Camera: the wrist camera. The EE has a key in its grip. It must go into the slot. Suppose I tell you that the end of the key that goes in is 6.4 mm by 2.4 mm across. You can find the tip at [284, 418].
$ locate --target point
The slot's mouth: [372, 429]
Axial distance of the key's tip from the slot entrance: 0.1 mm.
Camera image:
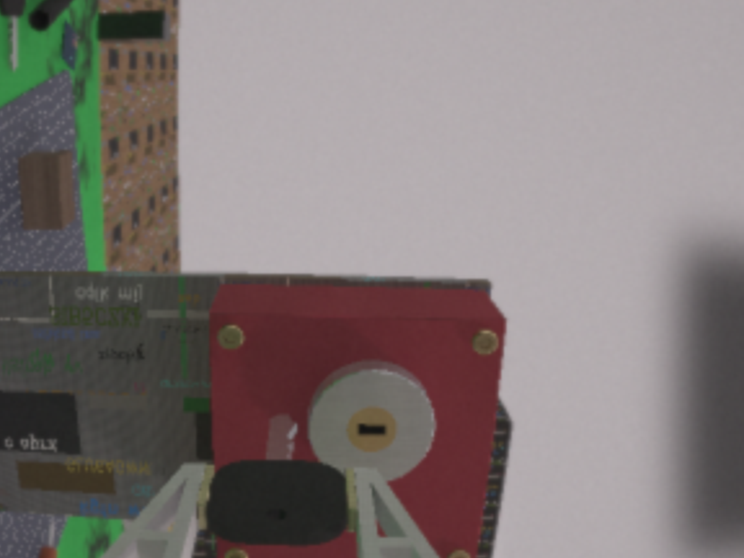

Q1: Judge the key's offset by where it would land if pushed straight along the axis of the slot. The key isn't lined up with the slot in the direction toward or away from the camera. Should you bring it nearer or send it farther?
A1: Farther

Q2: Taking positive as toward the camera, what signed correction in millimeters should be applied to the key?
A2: -4.2 mm

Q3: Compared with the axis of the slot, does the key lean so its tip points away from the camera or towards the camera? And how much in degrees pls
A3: 0 degrees

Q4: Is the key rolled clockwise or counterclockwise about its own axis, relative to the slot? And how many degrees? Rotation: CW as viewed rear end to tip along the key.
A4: 0 degrees

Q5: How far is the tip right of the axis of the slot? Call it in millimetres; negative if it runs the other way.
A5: -21.2

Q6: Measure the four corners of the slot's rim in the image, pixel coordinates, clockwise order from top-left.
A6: [358, 424], [386, 424], [385, 435], [357, 434]

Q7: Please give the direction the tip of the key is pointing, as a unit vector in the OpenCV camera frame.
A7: [0.00, -0.34, 0.94]

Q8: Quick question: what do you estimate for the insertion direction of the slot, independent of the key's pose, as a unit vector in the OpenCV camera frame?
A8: [-0.01, -0.34, 0.94]

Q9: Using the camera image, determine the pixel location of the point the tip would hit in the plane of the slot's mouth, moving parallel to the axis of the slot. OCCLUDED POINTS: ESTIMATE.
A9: [284, 418]

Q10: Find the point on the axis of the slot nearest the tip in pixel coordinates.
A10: [372, 429]
